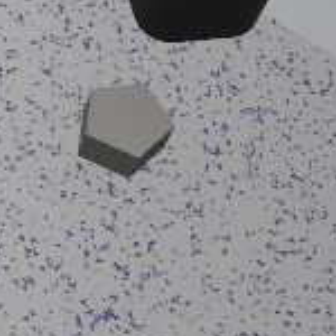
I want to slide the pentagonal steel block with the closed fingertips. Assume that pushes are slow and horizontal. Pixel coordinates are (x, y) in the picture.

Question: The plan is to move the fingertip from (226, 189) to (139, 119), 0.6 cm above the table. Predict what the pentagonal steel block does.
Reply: It slides, and turns counterclockwise by about 50° (seen from above).

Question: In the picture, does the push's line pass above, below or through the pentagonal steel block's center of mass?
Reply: Above it

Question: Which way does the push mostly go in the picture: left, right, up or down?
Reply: left
